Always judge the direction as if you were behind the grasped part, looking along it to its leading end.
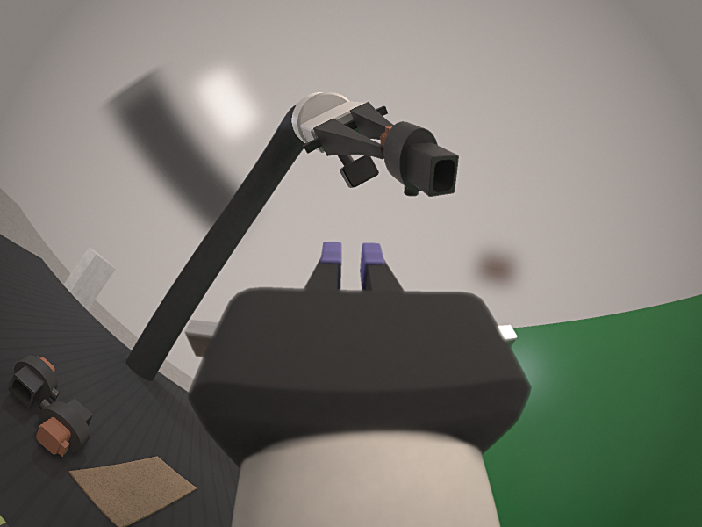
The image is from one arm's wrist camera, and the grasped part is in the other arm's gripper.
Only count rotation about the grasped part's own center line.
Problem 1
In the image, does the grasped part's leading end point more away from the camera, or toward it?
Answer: toward
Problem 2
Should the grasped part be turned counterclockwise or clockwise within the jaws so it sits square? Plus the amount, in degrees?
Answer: 19° clockwise
